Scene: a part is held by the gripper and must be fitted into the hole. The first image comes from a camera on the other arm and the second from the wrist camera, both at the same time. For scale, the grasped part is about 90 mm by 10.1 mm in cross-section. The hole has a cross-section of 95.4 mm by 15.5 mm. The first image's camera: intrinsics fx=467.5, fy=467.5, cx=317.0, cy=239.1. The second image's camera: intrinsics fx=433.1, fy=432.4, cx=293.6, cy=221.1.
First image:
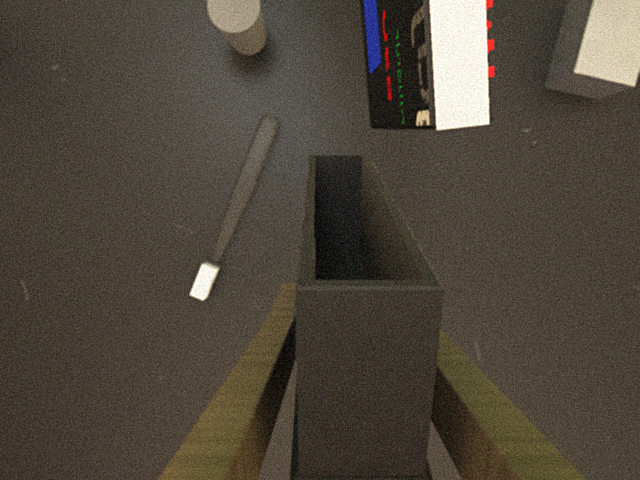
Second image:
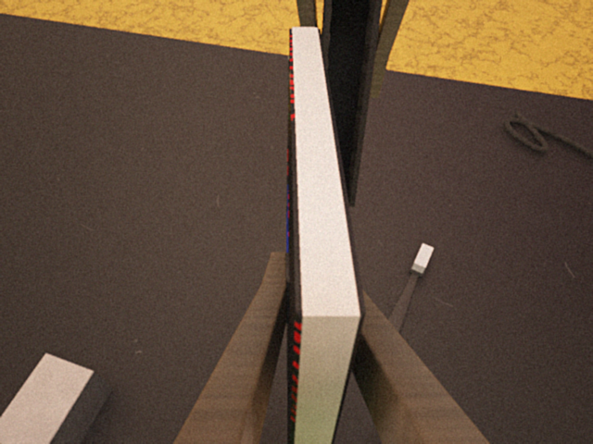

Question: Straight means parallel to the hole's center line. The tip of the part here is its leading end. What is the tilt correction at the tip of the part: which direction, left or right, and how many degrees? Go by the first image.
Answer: Left, 7°

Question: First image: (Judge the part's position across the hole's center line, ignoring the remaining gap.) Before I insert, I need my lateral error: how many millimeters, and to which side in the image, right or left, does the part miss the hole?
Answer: 14.1 mm, right

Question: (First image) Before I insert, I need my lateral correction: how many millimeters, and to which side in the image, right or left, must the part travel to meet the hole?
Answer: 14.1 mm, left

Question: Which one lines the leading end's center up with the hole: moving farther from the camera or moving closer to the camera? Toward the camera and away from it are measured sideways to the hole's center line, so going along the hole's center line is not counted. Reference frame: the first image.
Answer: closer

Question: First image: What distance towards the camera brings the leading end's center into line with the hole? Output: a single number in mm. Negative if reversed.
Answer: 14.2

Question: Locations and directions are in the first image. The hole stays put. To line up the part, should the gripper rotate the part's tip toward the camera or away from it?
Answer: Rotate the tip 6° away from the camera.

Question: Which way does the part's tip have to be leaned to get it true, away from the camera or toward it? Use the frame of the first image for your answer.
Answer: Away
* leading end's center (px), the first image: (409, 127)
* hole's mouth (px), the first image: (347, 192)
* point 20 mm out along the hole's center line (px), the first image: (349, 104)
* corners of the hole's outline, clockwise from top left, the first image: (315, 156), (362, 156), (423, 279), (312, 279)
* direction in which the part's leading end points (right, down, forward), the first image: [0.11, 0.97, 0.23]
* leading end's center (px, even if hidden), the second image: (300, 144)
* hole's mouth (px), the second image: (343, 104)
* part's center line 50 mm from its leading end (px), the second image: (304, 234)
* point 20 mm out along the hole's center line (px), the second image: (343, 124)
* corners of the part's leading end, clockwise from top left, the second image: (291, 28), (317, 28), (306, 224), (287, 224)
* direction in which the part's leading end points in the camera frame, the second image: [-0.02, -0.69, 0.72]
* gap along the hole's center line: 13.6 mm
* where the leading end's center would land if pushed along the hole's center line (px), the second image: (302, 129)
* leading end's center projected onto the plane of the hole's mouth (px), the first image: (405, 180)

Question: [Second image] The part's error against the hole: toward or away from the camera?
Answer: Away

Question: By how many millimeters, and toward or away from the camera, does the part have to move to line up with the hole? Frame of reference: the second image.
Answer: 12.6 mm toward the camera.
